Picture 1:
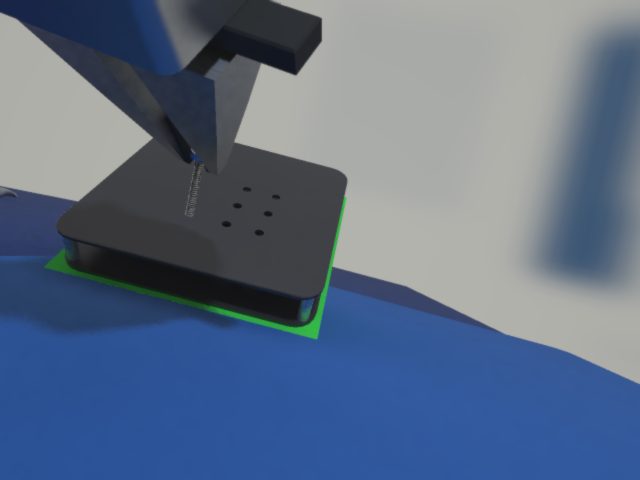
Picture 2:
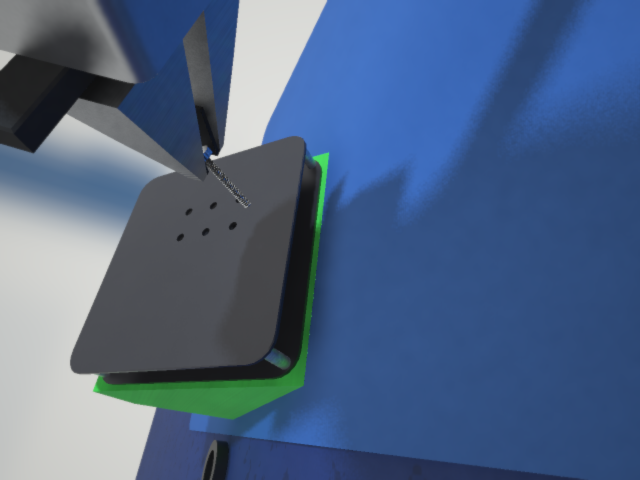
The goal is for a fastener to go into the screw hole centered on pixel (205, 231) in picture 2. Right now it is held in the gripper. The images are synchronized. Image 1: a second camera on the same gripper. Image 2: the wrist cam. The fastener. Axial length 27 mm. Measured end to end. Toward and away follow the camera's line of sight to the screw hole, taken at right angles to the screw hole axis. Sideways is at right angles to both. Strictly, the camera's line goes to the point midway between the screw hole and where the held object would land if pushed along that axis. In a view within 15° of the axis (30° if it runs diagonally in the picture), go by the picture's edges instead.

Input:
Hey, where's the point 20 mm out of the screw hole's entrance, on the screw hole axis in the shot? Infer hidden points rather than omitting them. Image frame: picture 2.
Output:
[175, 206]
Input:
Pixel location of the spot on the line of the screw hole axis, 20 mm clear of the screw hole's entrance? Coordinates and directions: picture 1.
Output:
[240, 170]
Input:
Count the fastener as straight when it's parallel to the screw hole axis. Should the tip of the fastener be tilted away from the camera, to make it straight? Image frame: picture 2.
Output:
Yes
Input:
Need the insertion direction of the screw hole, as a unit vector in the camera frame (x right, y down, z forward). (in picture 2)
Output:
[0.42, 0.52, 0.74]
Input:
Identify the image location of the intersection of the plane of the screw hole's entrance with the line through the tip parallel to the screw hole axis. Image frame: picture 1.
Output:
[189, 250]
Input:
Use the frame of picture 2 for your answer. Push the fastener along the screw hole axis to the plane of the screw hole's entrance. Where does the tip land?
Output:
[272, 231]
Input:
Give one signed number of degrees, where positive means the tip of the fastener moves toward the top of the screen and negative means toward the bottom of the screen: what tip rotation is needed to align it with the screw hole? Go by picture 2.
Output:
2
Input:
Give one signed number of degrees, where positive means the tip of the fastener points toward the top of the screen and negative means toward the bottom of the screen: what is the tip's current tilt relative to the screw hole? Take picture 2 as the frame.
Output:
-2
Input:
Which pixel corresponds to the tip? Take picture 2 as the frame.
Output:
[247, 205]
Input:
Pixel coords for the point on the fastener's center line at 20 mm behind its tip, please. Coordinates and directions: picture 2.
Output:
[213, 167]
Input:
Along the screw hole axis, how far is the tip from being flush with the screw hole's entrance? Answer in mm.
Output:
18.7 mm
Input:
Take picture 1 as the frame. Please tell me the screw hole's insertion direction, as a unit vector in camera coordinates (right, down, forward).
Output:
[-0.20, 0.75, 0.63]
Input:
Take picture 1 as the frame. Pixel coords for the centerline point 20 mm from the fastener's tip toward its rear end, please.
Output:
[197, 169]
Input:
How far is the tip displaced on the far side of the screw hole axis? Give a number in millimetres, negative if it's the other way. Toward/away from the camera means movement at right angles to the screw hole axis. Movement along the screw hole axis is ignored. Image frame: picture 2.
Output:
-33.3
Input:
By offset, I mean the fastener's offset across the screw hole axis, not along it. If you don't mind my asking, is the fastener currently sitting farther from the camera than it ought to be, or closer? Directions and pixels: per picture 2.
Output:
closer
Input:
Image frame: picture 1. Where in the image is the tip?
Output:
[189, 214]
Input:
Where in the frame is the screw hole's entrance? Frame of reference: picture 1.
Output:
[237, 205]
